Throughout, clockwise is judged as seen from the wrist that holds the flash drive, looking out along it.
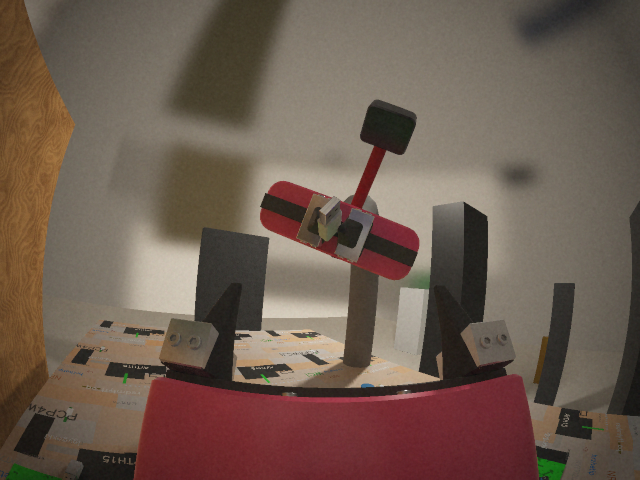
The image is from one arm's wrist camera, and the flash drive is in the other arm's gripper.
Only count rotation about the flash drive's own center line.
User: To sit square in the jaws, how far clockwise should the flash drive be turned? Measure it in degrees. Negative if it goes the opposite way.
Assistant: +18
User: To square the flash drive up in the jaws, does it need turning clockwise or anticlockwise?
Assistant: clockwise
